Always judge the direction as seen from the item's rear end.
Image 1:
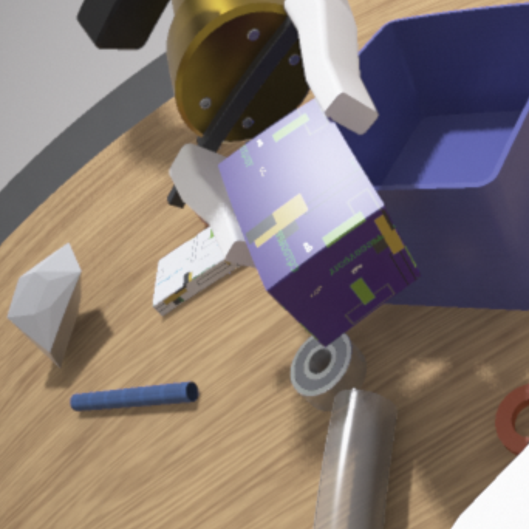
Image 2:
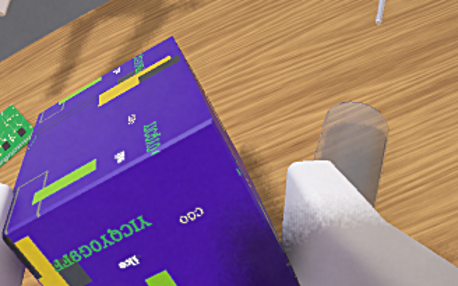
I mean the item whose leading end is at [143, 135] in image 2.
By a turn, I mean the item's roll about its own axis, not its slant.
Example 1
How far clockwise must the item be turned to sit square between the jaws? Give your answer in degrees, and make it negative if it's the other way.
26.6
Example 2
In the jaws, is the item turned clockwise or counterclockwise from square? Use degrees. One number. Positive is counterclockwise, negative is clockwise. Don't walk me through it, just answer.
26.6
